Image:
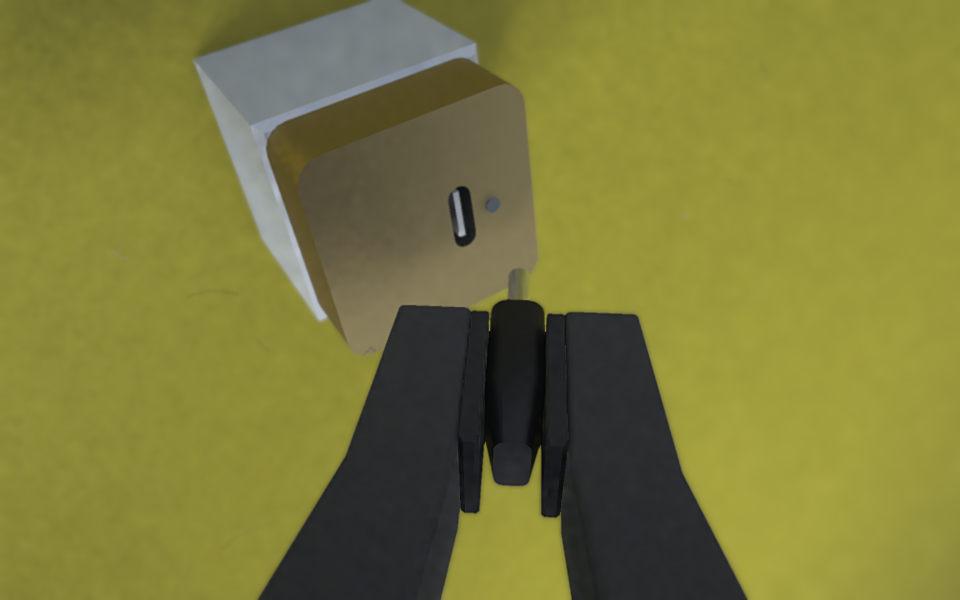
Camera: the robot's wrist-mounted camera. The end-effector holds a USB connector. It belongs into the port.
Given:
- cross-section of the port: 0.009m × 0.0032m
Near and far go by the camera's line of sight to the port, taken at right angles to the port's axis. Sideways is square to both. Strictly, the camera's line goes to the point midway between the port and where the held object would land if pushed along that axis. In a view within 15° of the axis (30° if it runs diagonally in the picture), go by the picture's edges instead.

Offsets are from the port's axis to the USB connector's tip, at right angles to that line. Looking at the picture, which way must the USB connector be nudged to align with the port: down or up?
Up
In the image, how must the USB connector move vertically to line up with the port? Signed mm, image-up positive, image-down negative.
+2 mm
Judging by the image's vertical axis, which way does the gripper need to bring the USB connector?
Up
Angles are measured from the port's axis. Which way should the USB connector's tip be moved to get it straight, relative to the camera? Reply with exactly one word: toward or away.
toward
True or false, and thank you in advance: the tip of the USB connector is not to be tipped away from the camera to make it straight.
True
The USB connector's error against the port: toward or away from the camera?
Away
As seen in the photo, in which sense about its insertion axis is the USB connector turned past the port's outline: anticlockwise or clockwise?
clockwise
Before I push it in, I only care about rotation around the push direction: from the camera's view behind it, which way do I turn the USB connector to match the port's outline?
Counterclockwise
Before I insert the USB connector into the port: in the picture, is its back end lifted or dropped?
Dropped
